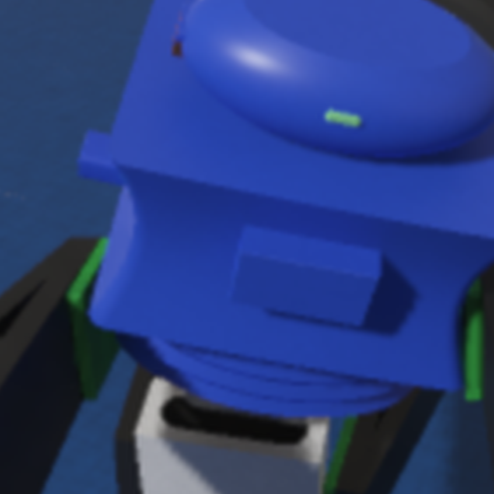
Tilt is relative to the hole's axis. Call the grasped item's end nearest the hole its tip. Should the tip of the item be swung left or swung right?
It should be swung right.

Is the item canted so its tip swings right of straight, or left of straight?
Left

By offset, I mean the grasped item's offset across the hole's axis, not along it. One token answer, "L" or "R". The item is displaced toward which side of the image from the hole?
R

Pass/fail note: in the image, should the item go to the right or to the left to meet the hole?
To the left

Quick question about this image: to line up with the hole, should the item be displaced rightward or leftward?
It should be displaced leftward.

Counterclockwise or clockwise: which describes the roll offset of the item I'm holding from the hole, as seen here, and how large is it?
Counterclockwise, 5°.

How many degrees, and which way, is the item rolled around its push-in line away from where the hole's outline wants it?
5° counterclockwise.

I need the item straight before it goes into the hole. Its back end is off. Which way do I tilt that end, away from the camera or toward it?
Away from the camera.

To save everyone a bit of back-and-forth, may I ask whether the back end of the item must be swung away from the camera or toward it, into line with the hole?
Away

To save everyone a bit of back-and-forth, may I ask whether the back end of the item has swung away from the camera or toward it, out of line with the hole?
Toward
